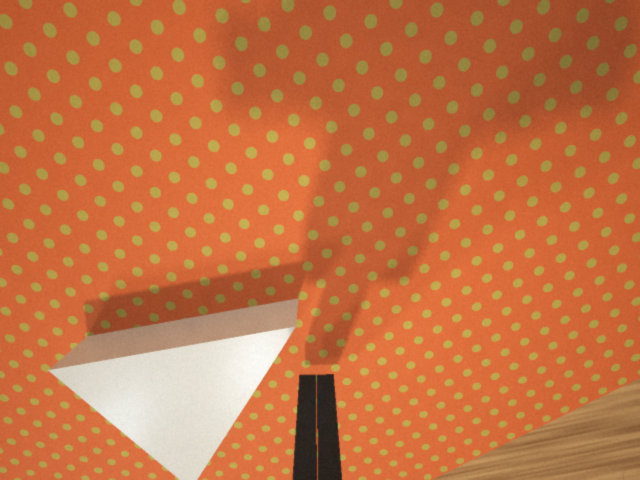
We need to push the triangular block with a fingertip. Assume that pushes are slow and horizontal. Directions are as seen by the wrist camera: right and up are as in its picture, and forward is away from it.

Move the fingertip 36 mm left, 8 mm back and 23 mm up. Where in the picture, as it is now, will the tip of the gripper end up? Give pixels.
(213, 328)

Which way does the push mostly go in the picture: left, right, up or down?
left

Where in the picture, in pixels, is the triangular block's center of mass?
(188, 381)

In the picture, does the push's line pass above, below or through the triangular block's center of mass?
Above it

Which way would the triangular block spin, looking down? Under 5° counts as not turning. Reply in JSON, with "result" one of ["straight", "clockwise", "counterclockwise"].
{"result": "counterclockwise"}

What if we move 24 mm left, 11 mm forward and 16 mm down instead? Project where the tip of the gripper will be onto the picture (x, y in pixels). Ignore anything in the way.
(258, 411)
